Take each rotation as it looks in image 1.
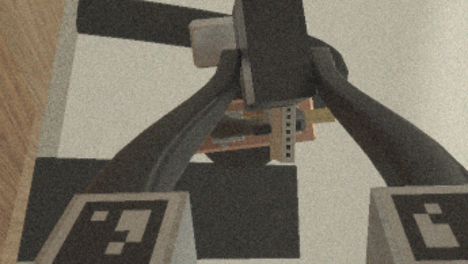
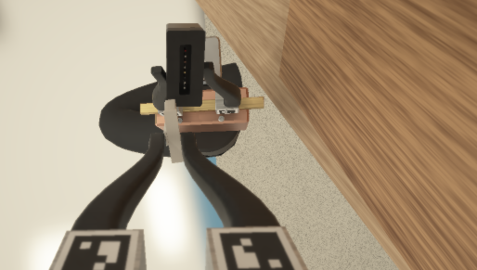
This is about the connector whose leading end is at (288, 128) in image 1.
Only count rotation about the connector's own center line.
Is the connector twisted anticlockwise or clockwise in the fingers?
Clockwise
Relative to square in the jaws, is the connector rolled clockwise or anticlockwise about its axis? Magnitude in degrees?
Clockwise, 7.0 degrees
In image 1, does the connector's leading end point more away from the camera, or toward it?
Toward
